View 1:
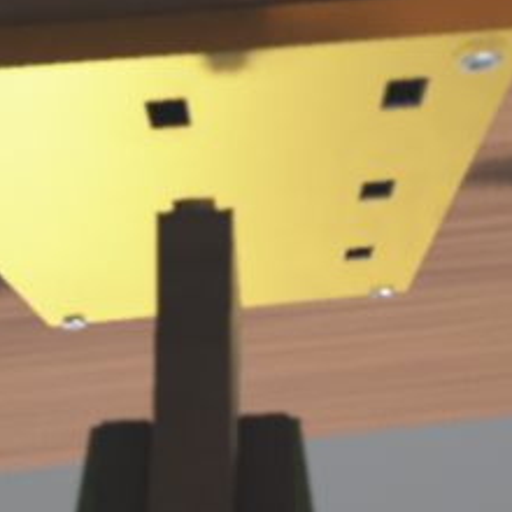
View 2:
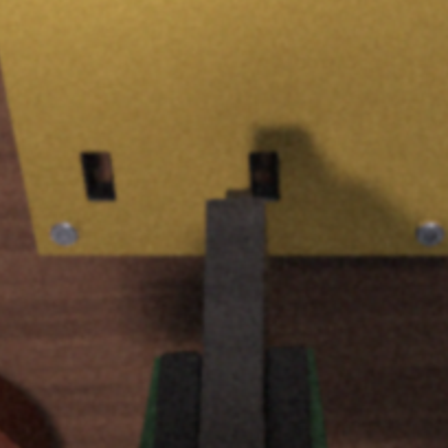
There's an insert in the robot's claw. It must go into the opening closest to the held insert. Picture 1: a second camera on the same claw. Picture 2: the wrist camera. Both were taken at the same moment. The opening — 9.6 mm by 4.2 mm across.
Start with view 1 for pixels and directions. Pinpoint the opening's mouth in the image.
[168, 114]
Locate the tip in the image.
[201, 216]
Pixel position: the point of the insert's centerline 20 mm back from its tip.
[199, 383]
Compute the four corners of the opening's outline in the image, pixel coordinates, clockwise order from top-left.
[145, 101], [183, 98], [189, 126], [153, 129]
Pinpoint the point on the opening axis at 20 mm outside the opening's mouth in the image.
[177, 288]
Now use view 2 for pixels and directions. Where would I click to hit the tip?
[239, 203]
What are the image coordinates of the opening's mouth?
[264, 176]
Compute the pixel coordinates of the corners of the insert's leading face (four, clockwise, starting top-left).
[226, 188], [249, 187], [252, 217], [230, 218]
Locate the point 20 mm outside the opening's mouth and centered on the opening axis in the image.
[256, 262]
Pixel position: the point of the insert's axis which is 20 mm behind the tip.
[238, 329]
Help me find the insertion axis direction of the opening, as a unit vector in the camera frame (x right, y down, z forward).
[0.00, -0.48, 0.88]
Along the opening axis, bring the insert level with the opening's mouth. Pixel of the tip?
[245, 158]
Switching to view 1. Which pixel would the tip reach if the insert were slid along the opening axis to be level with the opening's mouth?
[195, 122]
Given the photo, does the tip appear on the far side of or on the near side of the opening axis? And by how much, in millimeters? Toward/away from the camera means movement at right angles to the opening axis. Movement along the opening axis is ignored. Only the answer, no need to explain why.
far side, 3.6 mm
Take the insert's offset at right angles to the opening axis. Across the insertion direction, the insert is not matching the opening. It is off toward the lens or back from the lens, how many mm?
Back from the lens, 3.6 mm.
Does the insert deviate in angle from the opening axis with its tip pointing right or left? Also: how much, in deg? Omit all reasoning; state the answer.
right, 4°
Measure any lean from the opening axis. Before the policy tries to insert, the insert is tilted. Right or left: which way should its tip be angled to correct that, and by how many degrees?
Left, 4 degrees
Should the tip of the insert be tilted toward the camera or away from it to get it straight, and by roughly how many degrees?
Toward the camera, 18°
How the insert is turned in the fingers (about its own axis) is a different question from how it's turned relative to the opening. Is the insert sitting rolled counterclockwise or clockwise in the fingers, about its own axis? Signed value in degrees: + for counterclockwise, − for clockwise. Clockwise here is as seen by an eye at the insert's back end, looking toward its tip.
0
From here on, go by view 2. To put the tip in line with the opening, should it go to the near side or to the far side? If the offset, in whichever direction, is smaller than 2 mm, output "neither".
far side
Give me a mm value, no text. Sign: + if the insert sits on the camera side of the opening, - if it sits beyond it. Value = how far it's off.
3.3
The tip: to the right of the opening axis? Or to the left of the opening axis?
left
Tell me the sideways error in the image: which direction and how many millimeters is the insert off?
Left, 3.4 mm
